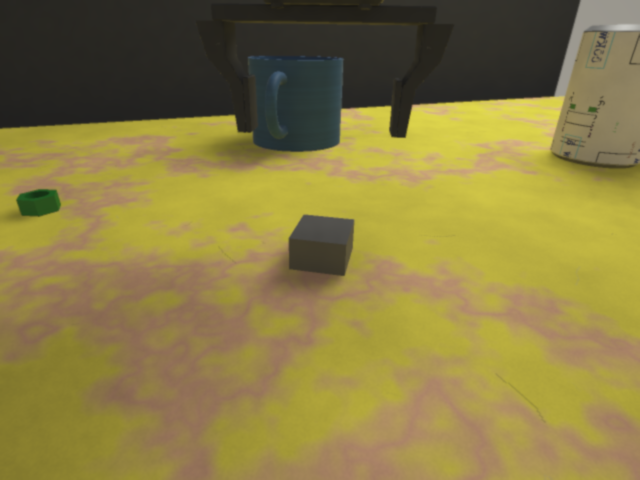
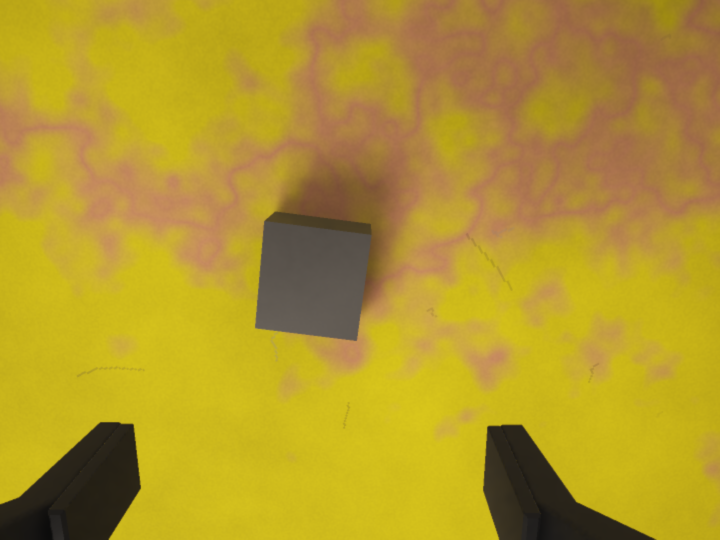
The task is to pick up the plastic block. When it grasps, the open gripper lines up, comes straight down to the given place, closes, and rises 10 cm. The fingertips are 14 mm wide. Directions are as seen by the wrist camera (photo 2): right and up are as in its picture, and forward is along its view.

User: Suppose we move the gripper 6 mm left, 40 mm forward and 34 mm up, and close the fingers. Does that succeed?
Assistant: Yes.
